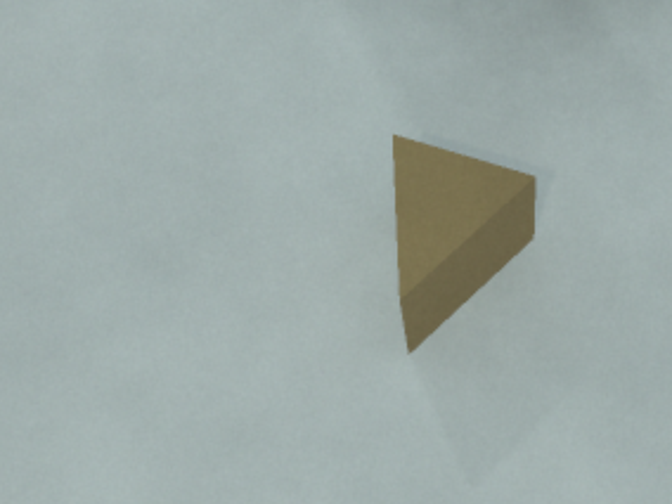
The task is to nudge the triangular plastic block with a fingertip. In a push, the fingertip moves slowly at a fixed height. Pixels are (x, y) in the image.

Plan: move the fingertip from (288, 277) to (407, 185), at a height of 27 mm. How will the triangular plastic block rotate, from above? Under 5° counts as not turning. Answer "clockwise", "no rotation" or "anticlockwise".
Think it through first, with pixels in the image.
In the image, it goes mostly right.
The center of mass is at (445, 233). Projected to the push's height, it's at (443, 211).
The push's line passes above the center of mass.
Pushing right, above the center of mass, turns it clockwise.
Answer: clockwise
